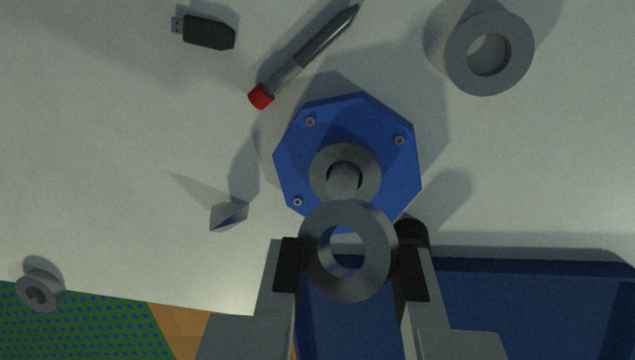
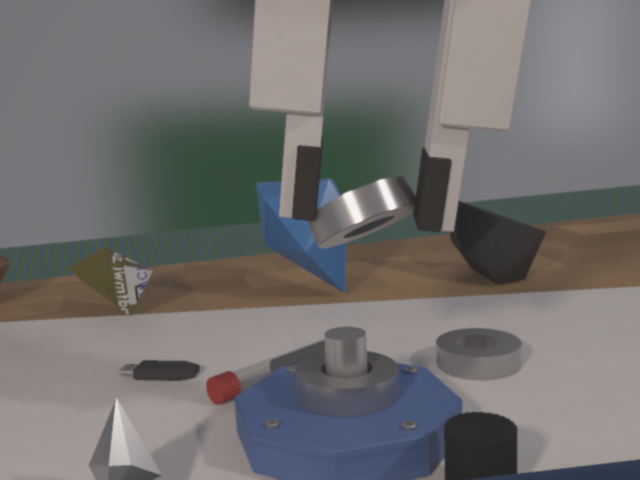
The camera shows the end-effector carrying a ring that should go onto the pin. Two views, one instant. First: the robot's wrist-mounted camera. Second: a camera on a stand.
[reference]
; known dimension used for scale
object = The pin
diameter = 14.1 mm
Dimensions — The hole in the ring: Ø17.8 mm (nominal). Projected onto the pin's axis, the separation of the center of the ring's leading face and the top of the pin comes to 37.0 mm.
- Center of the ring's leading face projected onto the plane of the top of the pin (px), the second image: (372, 336)
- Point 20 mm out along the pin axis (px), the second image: (342, 276)
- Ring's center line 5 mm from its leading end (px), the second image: (362, 212)
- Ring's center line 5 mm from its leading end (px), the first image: (346, 248)

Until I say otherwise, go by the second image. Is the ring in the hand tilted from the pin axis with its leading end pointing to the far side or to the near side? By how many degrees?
Near side, 20.3°

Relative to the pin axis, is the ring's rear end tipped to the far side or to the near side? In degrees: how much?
Far side, 20.3°

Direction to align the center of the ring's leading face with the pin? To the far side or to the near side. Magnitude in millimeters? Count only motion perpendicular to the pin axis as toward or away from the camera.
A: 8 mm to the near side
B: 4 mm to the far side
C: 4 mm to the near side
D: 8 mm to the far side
B

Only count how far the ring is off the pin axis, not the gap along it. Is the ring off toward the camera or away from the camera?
toward the camera
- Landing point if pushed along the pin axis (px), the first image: (359, 199)
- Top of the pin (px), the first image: (341, 188)
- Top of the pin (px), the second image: (345, 333)
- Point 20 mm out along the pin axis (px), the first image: (334, 210)

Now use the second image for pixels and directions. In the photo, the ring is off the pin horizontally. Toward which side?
The right side
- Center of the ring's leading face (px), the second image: (368, 227)
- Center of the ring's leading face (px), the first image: (351, 246)

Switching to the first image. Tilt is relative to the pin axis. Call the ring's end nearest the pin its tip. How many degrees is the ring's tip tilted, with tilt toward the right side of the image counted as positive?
22.0°

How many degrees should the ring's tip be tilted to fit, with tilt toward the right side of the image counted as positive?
-22.0°
